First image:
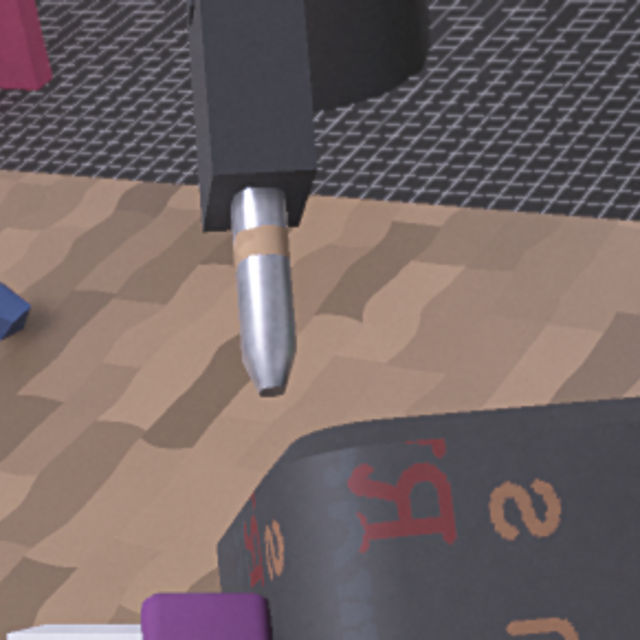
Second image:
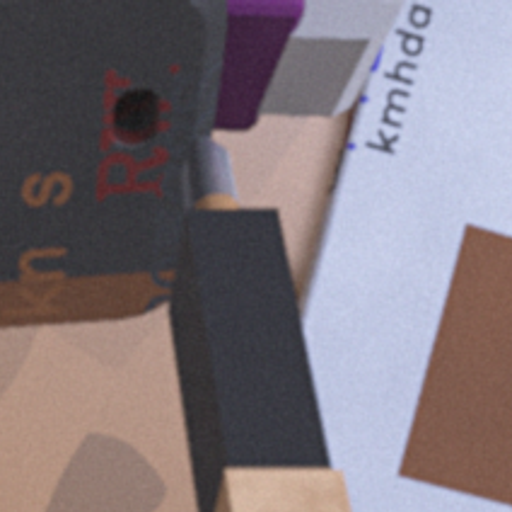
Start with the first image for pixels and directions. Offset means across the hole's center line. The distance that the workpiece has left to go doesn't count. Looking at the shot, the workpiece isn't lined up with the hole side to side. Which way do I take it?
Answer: Right

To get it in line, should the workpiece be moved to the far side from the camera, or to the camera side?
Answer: To the far side from the camera, 1.0 mm.

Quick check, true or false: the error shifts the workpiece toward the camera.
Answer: True

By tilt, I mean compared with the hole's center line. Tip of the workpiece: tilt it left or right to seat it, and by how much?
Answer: Right by 2°

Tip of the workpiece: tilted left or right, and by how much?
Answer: Left by 2°

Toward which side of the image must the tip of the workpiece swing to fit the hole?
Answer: Right
